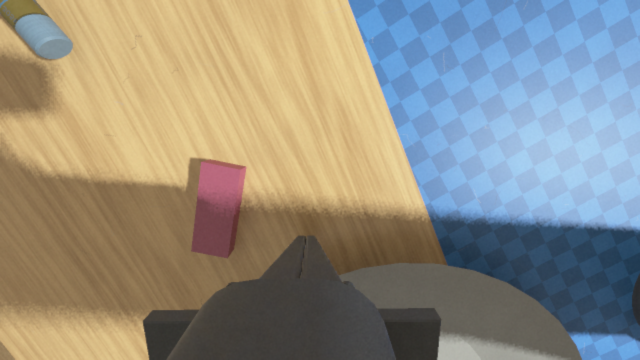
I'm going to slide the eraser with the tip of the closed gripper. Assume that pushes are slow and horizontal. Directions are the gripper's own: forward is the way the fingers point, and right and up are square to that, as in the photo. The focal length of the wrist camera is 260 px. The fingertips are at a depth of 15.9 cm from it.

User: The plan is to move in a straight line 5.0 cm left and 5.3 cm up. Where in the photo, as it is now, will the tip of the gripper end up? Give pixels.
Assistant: (216, 153)

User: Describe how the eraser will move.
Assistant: It slides, and turns counterclockwise by about 30° (seen from above).
